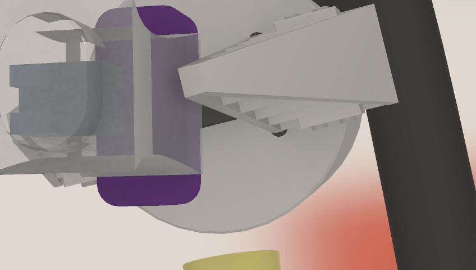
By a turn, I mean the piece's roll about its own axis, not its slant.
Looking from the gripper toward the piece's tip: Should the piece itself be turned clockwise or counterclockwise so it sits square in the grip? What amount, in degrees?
clockwise, 12°

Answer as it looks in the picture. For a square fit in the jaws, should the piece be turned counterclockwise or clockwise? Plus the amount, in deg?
counterclockwise, 12°

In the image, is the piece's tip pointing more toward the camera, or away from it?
toward
